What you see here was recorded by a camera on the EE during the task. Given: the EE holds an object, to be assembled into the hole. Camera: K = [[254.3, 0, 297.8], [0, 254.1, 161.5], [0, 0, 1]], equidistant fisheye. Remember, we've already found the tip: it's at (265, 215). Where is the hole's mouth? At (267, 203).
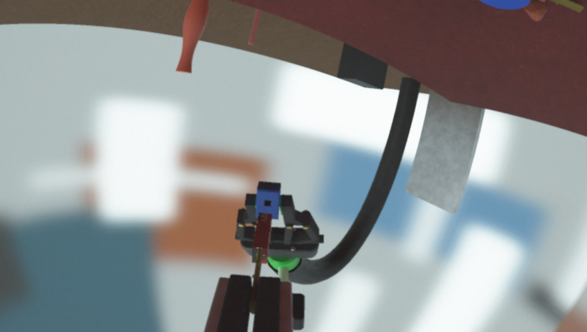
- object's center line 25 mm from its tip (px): (262, 237)
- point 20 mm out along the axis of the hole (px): (265, 216)
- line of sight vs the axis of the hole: 28 degrees
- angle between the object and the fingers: 0 degrees
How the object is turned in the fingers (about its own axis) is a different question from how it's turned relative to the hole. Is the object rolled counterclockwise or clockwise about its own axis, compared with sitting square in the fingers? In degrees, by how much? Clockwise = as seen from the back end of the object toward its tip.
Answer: Unclear from this view: somewhere between 13 degrees clockwise and 34 degrees counterclockwise. A closer look or another angle would help.
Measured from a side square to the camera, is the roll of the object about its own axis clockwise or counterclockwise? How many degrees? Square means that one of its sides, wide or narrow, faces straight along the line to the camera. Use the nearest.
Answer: Unclear from this view: probably between 12 degrees clockwise and 35 degrees counterclockwise. I'd look again from closer, or from another side.
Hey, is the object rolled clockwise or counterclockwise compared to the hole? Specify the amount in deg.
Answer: Hard to tell from this view: probably between 8 degrees clockwise and 39 degrees counterclockwise. A closer look or another angle would help.
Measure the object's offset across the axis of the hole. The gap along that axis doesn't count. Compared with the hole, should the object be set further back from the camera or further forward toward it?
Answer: Further back
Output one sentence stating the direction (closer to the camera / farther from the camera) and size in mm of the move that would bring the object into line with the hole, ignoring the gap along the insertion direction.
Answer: Move it 4.4 mm farther from the camera.
